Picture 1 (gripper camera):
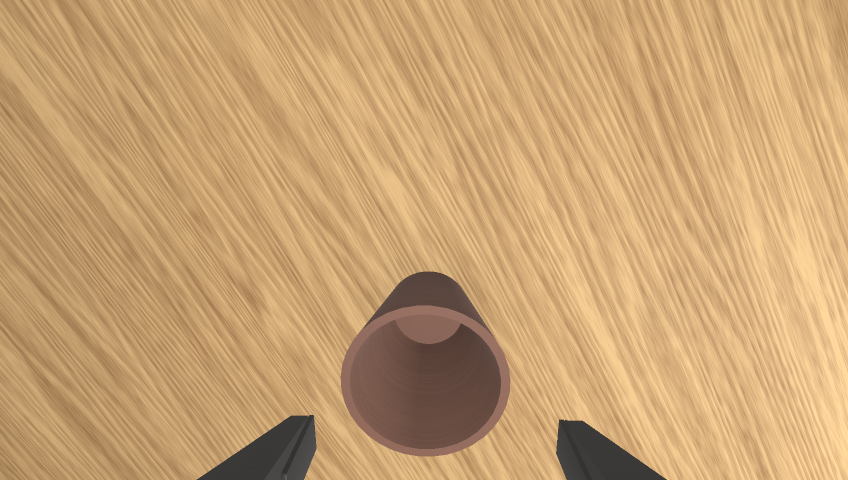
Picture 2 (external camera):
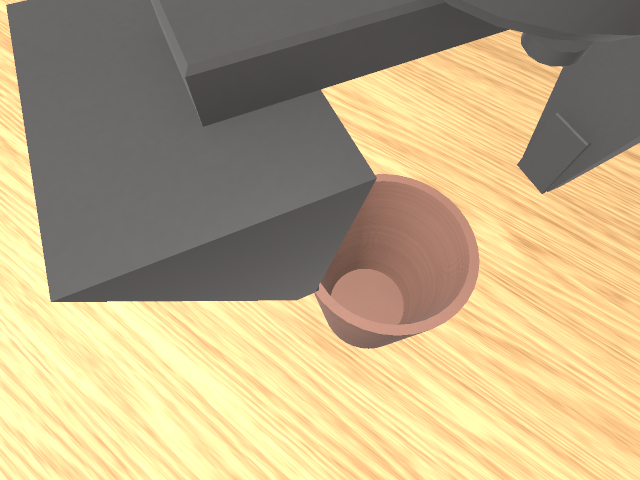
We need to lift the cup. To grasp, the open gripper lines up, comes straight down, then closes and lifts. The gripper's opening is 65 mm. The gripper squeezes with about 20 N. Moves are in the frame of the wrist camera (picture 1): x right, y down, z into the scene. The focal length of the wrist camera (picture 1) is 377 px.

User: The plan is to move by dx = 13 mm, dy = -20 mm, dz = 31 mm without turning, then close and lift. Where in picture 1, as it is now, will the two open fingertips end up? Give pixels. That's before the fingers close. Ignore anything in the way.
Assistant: (376, 329) and (562, 331)

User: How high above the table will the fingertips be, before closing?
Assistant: 76 mm

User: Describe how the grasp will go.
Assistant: The fingers miss it, and close on air.
